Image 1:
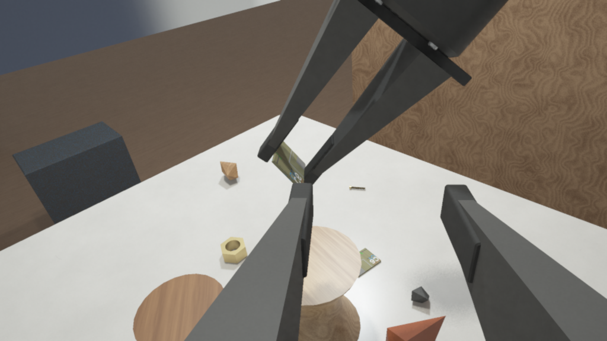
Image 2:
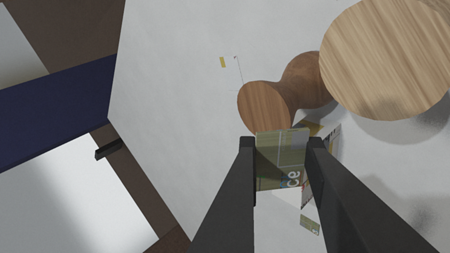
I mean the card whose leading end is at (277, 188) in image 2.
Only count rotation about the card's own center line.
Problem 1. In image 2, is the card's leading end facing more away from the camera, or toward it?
away
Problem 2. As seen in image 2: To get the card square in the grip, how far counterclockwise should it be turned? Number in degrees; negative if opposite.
-13
